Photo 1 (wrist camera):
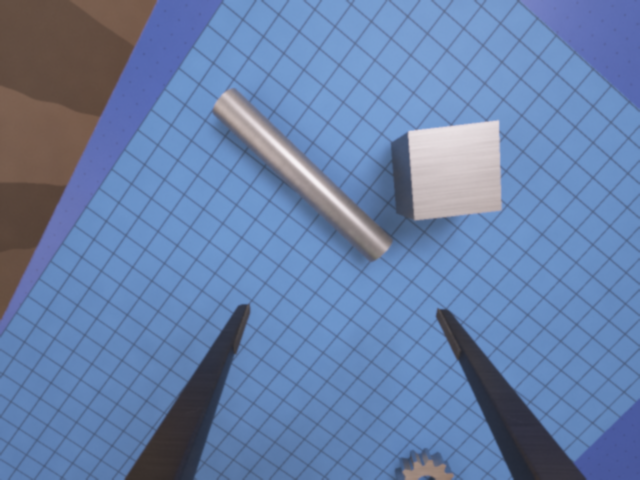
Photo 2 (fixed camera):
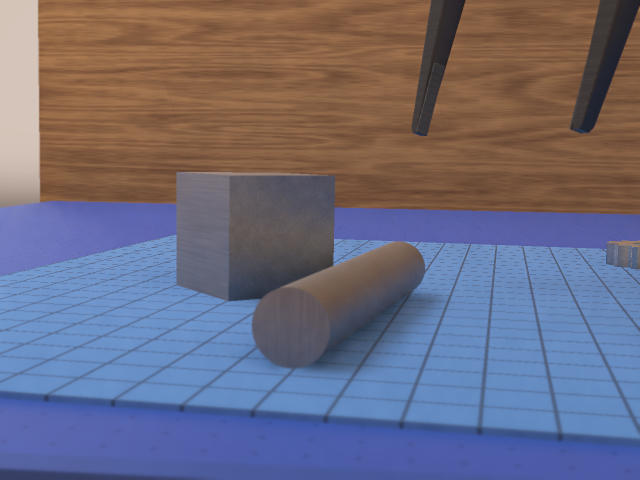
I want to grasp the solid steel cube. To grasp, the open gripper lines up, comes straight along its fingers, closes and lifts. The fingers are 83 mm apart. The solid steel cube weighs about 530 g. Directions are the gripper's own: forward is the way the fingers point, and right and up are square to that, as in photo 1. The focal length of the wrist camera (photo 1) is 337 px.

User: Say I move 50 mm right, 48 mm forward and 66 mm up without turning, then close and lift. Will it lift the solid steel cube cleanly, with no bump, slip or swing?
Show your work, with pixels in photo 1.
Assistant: Open fingertips: (361, 143) and (528, 146)
Their height above the table: 26 mm
Way in: clear.
The fingers overlap it by 16 mm from their tips.
Width at the pads: 41 mm
Once gripped, the pads press on it about 5° from head-on.
Weight: about 530 g
Center of mass: (440, 173)
The pads can hold that.
Answer: Yes.
